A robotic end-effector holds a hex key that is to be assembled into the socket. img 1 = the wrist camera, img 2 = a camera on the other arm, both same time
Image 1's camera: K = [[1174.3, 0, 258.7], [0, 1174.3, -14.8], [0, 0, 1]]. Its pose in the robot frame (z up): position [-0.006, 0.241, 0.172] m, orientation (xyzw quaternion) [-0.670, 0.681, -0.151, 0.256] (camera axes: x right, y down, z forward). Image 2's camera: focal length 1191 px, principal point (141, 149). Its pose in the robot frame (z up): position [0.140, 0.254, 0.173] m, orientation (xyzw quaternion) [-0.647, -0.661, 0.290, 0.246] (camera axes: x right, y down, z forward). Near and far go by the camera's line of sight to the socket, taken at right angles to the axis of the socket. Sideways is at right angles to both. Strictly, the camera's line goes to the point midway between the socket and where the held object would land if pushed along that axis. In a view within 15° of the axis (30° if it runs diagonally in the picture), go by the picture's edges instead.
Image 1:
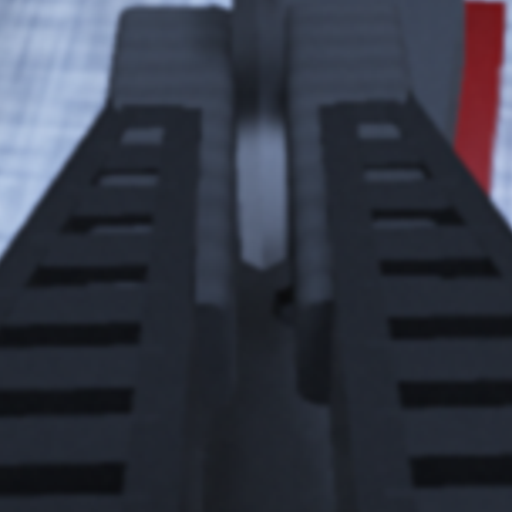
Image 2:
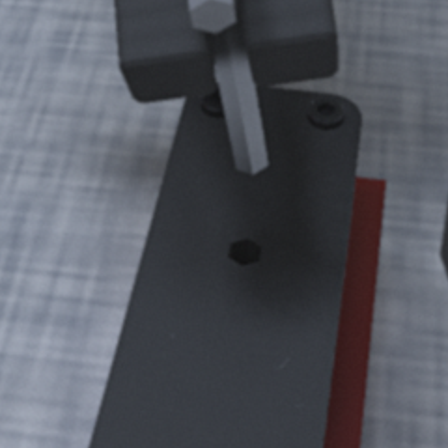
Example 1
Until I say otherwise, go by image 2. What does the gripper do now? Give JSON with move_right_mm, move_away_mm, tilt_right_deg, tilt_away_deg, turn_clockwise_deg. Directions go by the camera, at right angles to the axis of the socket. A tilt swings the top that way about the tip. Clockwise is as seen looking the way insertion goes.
{"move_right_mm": -0.7, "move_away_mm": -0.3, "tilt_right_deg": 7, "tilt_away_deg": 8, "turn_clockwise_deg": 13}
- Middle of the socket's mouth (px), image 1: (292, 305)
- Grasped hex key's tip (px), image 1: (263, 249)
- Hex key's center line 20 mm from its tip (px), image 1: (260, 133)
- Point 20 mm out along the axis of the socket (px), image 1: (266, 237)
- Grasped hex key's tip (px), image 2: (251, 161)
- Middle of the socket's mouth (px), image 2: (244, 252)
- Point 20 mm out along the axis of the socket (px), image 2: (246, 149)
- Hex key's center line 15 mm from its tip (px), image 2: (237, 85)
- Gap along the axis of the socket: 17.6 mm
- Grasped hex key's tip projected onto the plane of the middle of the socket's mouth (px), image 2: (249, 250)
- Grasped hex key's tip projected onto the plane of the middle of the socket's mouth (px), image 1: (286, 308)
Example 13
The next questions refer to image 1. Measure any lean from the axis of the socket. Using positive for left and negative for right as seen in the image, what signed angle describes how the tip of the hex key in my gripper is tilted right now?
10°
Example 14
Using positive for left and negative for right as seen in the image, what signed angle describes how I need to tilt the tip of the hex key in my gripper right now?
-10°
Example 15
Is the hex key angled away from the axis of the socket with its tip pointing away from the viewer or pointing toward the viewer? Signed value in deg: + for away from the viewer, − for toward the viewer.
-4
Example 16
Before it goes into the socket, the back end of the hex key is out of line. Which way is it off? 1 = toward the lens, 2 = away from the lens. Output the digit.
2
